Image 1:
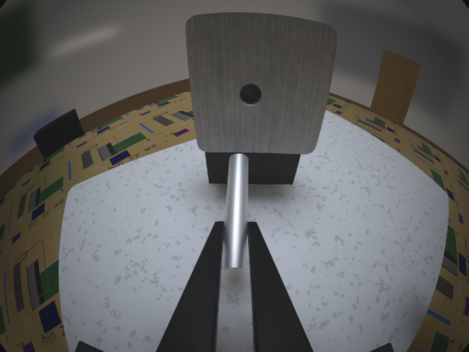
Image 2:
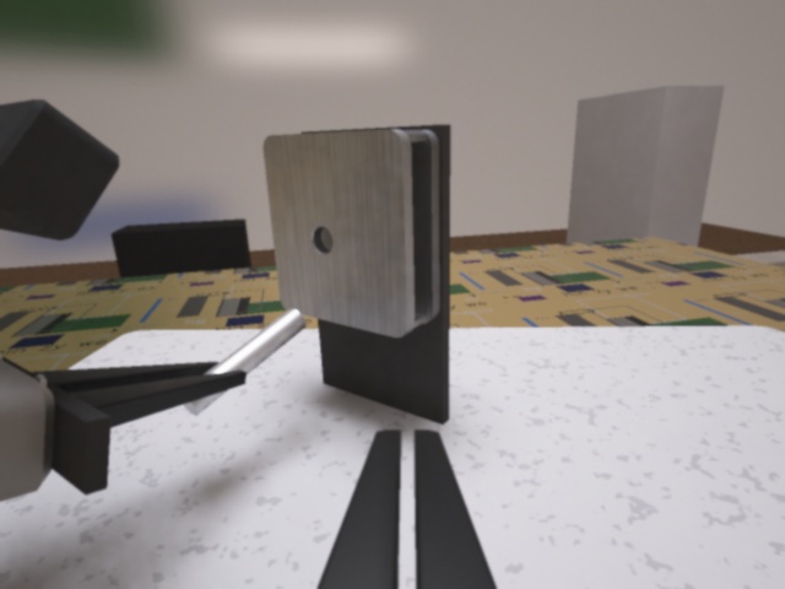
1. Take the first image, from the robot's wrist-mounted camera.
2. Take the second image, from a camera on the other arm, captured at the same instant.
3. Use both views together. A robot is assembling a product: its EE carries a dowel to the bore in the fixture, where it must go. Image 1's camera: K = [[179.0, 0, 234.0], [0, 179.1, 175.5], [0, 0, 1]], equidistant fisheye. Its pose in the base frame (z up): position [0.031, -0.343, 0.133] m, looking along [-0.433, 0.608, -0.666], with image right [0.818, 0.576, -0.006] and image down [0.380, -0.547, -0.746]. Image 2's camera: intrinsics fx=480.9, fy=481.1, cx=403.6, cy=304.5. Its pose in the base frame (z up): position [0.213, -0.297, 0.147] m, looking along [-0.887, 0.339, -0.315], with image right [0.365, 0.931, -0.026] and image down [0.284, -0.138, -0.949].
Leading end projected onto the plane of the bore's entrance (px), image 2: (318, 310)
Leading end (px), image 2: (297, 318)
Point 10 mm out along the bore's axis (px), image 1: (251, 99)
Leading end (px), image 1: (238, 159)
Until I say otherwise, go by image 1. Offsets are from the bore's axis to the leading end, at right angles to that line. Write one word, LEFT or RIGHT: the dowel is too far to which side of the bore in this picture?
LEFT
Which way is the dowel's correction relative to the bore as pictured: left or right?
Right
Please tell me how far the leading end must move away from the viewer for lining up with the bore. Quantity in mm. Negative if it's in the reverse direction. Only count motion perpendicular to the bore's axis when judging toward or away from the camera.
-37.5
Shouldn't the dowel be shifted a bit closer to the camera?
Yes
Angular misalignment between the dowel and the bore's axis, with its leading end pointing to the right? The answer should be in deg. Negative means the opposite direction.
+2.4
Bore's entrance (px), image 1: (250, 94)
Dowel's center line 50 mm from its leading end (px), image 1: (235, 238)
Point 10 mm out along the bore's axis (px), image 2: (307, 243)
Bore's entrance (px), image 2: (321, 240)
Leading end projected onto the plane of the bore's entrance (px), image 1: (239, 146)
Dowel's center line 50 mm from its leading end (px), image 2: (217, 381)
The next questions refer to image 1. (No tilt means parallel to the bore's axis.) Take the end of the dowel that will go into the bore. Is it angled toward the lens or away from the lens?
Toward the lens
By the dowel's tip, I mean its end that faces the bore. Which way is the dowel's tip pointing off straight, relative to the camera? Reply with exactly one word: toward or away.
toward
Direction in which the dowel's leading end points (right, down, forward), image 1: [0.05, -0.85, 0.52]
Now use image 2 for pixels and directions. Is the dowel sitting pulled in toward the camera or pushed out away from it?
Pushed out away from the camera, 19.3 mm.
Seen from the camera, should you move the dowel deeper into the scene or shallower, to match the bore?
Shallower
